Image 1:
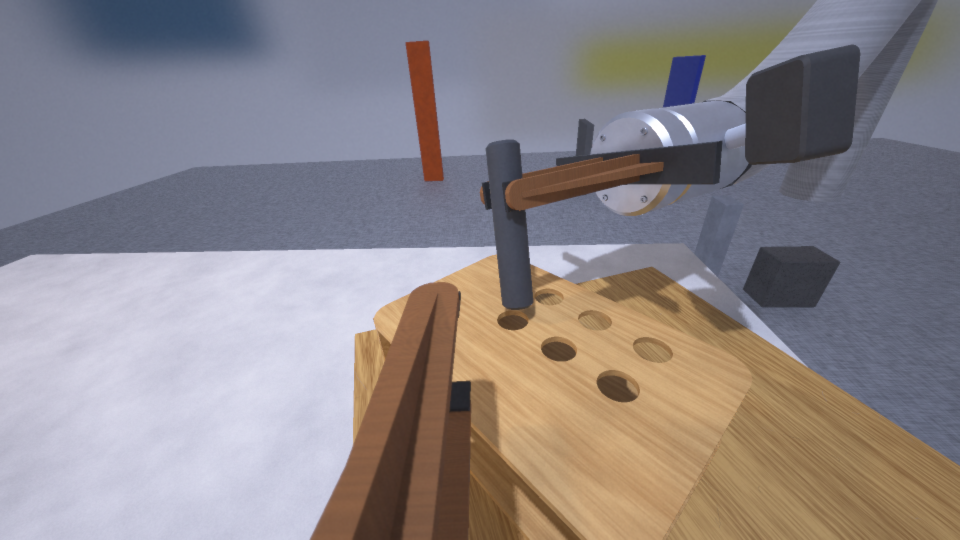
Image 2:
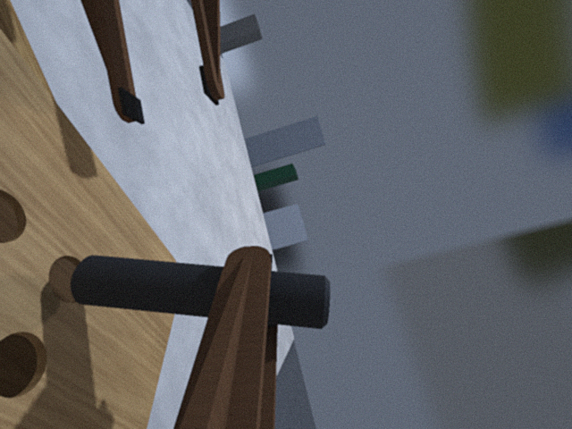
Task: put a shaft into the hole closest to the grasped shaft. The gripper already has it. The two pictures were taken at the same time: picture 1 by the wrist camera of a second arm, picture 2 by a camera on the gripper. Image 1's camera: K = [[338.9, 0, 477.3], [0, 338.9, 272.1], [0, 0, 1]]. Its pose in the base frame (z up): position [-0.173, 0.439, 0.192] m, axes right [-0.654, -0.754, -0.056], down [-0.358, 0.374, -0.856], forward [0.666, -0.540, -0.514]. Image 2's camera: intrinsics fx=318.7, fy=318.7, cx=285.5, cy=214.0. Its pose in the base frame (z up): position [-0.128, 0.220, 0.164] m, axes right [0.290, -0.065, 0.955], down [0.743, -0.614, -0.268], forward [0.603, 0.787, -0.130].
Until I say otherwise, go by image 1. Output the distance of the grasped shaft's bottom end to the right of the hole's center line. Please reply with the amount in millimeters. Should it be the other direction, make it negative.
3.3
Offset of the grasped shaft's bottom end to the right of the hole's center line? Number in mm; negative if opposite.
3.3
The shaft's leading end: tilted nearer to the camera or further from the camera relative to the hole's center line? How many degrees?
Nearer, 19 deg
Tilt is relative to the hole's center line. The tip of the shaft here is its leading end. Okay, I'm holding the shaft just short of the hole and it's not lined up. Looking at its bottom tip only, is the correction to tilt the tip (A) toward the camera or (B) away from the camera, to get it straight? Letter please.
B
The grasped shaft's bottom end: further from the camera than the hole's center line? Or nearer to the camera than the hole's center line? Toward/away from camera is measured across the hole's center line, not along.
Further
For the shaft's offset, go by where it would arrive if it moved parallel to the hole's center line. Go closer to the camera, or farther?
Closer.
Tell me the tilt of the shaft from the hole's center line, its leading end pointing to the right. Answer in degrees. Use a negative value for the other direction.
5
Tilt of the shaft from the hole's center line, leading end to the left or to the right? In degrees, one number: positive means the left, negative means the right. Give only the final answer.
-5
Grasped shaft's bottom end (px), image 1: (518, 305)
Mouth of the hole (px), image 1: (512, 319)
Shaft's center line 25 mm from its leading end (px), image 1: (514, 267)
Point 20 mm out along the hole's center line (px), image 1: (512, 294)
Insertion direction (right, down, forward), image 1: [0.06, 0.86, 0.51]
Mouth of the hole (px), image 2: (70, 278)
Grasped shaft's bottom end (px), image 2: (84, 279)
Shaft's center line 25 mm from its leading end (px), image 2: (143, 284)
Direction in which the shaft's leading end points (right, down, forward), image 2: [-0.99, -0.07, 0.08]
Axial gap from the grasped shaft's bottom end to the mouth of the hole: 9.7 mm
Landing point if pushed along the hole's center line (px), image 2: (64, 284)
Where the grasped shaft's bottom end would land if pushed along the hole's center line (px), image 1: (517, 317)
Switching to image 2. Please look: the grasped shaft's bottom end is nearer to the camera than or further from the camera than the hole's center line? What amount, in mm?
Nearer, 3.5 mm
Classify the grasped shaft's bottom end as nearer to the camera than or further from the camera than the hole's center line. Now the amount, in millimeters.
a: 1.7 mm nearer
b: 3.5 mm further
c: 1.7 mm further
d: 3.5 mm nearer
d
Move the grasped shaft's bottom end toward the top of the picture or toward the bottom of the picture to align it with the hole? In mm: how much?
Up, 1.7 mm
